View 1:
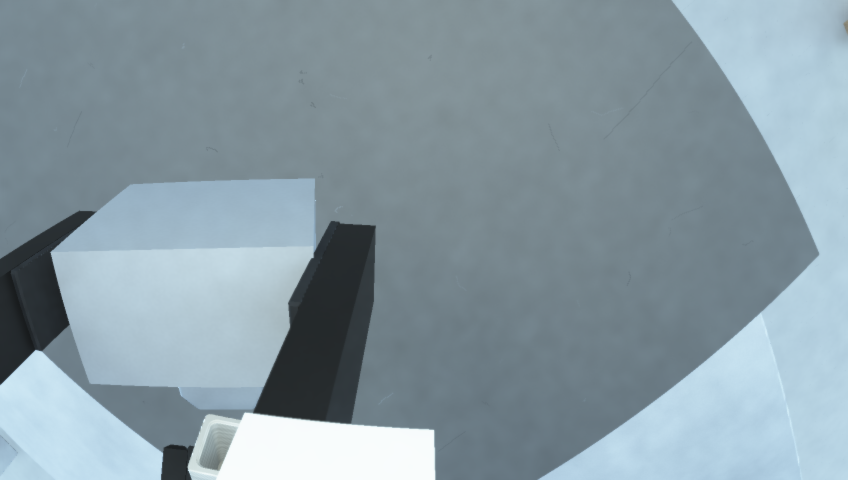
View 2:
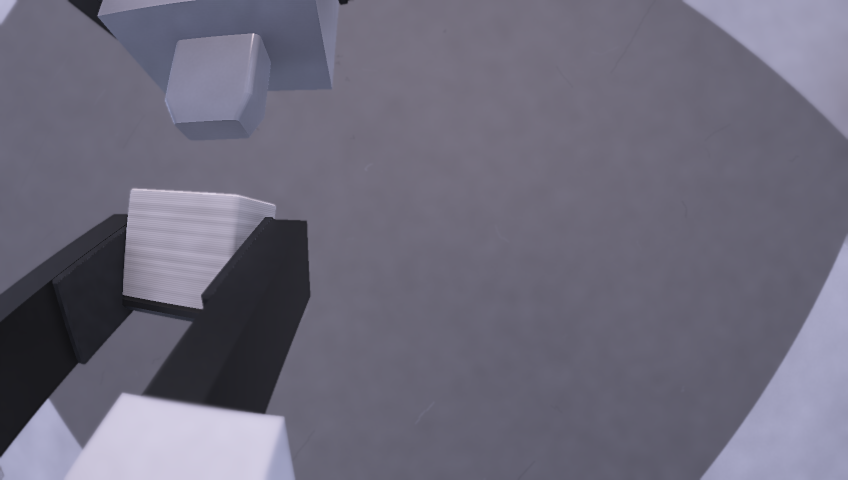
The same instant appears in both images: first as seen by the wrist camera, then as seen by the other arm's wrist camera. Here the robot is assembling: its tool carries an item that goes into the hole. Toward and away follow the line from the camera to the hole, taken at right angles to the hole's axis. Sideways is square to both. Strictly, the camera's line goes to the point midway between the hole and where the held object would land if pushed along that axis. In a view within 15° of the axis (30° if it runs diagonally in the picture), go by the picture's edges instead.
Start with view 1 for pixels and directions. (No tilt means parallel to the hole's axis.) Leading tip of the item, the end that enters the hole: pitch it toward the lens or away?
Away
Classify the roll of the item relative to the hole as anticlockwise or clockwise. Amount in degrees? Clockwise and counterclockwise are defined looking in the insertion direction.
Anticlockwise, 9°
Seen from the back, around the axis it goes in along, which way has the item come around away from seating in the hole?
Counterclockwise
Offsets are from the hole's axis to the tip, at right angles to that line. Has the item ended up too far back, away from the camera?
Yes
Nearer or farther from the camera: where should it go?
nearer
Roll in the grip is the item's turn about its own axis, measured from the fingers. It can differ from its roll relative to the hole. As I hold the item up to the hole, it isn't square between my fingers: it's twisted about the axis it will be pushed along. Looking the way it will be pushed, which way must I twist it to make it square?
Clockwise
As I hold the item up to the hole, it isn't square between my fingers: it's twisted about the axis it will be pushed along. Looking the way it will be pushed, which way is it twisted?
Counterclockwise
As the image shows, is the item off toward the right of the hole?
No
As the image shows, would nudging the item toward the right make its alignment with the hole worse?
No
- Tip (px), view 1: (228, 395)
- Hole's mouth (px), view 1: (241, 448)
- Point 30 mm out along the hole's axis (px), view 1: (232, 381)
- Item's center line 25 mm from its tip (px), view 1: (213, 318)
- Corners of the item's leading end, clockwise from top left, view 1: (202, 381), (259, 381), (255, 409), (195, 409)
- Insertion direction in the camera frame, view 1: [-0.18, 0.85, 0.50]
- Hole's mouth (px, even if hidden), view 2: (204, 196)
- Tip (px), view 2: (212, 130)
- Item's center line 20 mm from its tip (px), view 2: (223, 60)
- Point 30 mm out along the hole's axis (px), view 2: (224, 70)
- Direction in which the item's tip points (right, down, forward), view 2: [0.01, 0.99, -0.14]
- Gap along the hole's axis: 16.7 mm
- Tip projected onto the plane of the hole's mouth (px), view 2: (203, 198)
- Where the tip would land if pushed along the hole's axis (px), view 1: (233, 430)
